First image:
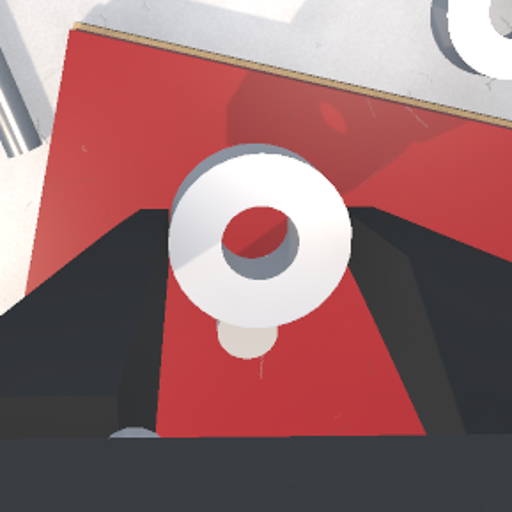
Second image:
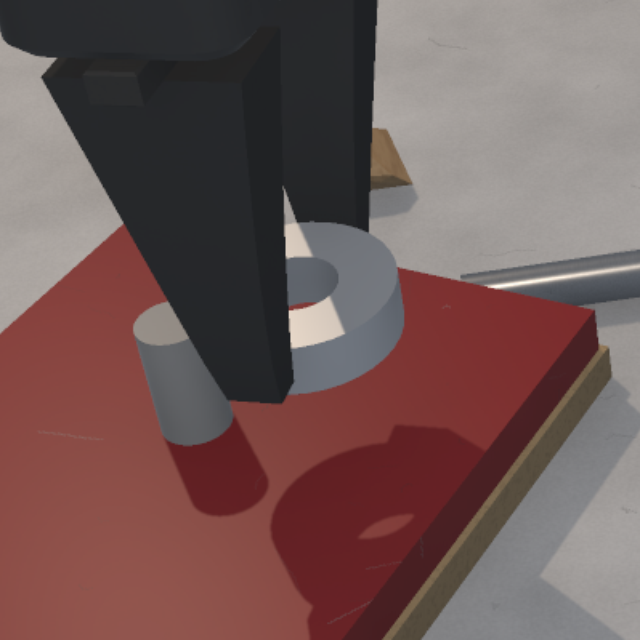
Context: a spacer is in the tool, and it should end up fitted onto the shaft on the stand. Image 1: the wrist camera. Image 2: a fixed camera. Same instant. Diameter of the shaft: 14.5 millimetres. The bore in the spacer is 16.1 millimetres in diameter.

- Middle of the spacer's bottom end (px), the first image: (252, 225)
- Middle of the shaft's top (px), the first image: (247, 332)
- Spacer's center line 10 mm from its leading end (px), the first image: (259, 241)
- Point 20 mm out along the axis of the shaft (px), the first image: (256, 389)
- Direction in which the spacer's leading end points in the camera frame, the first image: [-0.03, -0.18, 0.98]
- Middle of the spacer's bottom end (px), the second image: (304, 329)
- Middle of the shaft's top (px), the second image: (170, 322)
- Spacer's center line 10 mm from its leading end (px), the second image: (296, 287)
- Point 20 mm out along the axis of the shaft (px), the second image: (147, 236)
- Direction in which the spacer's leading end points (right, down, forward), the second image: [0.07, 0.79, 0.60]
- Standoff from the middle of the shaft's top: 1 mm
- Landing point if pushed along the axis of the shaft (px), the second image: (305, 333)
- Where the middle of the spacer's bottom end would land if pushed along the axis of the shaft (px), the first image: (252, 223)

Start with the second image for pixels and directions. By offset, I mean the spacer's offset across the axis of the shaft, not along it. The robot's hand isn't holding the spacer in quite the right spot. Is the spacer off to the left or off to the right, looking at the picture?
It's off to the right.

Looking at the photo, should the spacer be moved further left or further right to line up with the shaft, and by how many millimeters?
Further left, 24 mm

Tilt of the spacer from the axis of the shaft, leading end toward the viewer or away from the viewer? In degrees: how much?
3° away

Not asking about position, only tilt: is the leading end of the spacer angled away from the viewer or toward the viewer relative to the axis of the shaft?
Away

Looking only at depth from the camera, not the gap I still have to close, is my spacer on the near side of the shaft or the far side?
It's on the near side.

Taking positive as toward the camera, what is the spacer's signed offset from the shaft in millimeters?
+14 mm
